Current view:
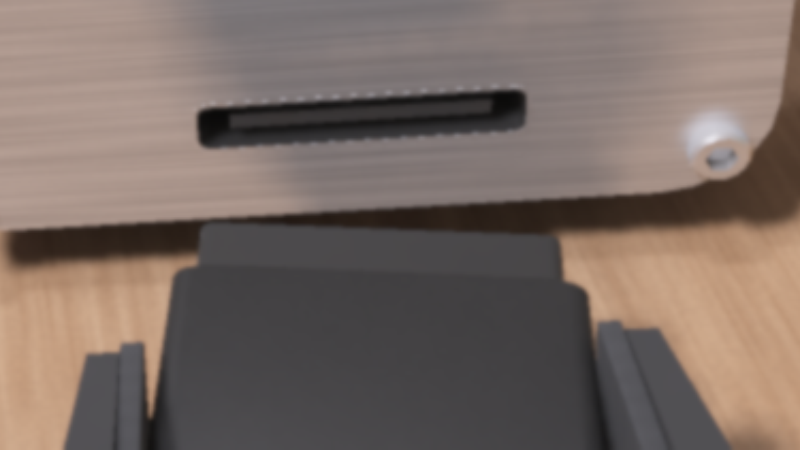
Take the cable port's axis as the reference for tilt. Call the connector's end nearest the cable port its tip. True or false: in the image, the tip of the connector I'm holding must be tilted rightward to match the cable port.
False

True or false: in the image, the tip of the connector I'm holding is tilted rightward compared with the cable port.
True

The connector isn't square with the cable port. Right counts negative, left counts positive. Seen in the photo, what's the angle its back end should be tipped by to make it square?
-7°
